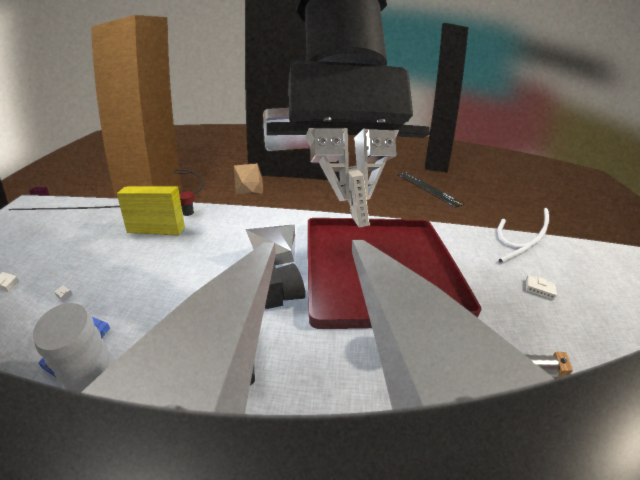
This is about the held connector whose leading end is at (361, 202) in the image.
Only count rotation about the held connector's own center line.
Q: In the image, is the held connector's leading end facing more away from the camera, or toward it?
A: toward
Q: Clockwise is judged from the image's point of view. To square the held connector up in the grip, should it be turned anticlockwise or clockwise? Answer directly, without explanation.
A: clockwise
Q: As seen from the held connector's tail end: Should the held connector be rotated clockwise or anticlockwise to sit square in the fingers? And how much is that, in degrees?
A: anticlockwise, 10.7°
